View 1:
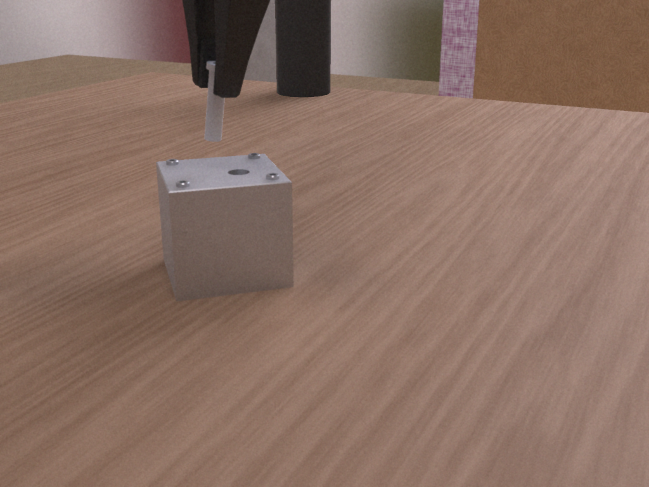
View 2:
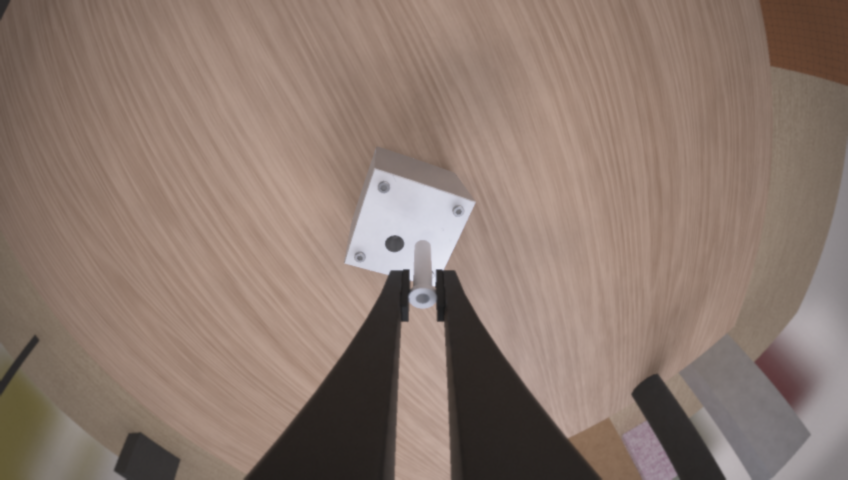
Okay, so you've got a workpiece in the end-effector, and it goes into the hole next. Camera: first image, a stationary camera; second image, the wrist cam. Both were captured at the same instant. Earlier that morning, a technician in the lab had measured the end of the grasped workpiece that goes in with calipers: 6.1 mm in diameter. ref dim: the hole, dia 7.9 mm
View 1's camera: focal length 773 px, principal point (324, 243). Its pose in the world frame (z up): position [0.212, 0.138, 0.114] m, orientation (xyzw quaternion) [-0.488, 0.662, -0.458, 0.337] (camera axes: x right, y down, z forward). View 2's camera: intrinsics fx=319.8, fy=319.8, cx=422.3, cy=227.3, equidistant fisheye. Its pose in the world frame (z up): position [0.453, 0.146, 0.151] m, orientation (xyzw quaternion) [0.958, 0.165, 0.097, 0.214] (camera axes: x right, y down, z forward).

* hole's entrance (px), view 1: (238, 172)
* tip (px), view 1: (212, 139)
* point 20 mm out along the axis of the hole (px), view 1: (236, 116)
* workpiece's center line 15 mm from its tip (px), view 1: (216, 98)
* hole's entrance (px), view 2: (394, 243)
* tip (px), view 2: (422, 246)
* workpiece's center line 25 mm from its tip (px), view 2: (422, 293)
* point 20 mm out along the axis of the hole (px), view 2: (396, 272)
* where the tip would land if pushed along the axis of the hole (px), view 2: (419, 233)
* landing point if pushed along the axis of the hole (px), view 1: (214, 168)
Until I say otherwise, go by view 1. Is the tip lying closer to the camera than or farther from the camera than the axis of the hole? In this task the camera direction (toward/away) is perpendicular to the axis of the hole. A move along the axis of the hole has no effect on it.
farther
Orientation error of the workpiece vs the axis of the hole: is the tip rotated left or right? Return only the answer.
left
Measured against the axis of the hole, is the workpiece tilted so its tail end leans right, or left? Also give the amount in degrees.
right, 7 degrees
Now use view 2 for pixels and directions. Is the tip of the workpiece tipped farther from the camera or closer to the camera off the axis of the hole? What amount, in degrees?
closer, 4 degrees
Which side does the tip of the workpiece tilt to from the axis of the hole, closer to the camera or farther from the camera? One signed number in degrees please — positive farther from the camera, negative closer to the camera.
-4
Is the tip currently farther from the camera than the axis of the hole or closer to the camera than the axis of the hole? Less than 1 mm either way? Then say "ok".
closer
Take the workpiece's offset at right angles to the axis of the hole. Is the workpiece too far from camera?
No
